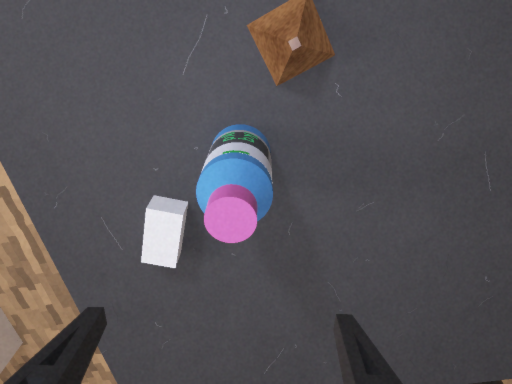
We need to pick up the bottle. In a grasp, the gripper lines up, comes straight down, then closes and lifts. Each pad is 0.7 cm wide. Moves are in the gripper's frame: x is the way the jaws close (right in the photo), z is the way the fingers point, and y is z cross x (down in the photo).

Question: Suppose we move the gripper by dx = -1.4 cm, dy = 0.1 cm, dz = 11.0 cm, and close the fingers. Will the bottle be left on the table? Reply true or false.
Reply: true

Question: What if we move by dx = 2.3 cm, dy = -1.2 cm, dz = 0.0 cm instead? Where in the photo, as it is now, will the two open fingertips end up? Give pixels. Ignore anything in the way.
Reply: [180, 285] and [421, 292]

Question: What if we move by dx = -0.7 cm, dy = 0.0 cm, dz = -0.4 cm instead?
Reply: [74, 325] and [311, 332]

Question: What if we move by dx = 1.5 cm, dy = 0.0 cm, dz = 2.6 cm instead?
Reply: [172, 263] and [362, 269]
